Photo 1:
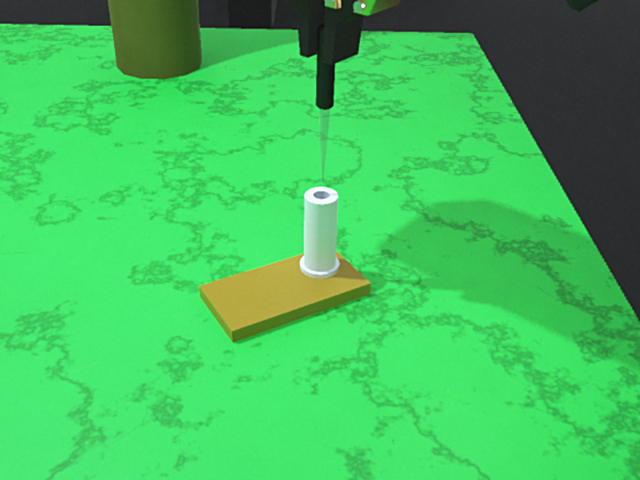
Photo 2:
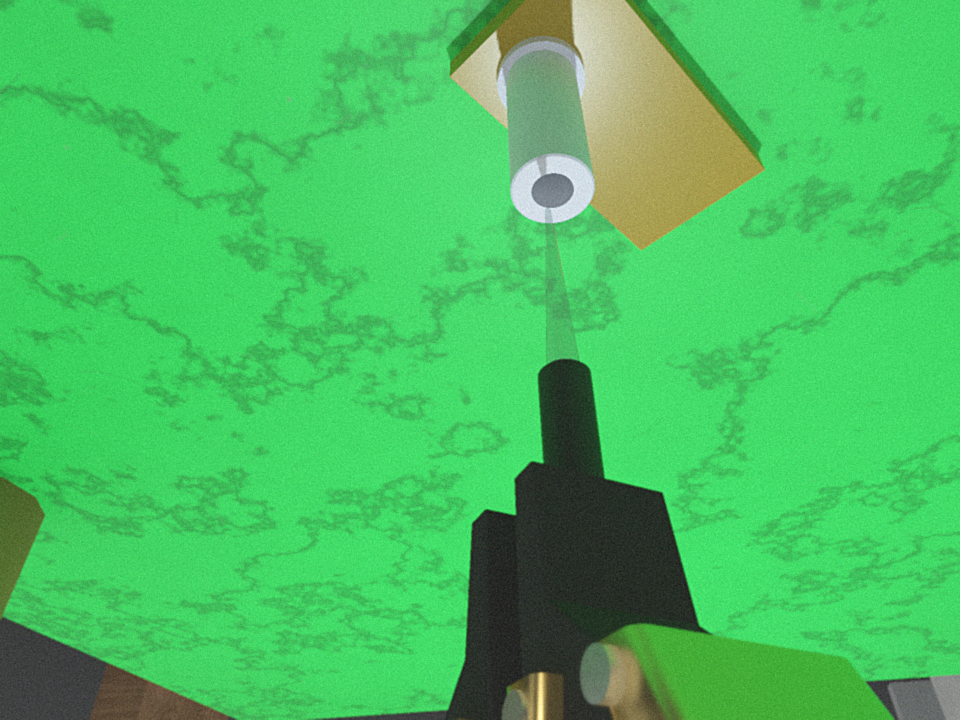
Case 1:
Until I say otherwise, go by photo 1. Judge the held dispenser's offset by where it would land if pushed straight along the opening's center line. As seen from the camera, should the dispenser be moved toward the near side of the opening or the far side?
near

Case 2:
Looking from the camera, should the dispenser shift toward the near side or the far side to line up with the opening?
Near side

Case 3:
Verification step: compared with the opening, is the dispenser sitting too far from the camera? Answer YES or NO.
YES
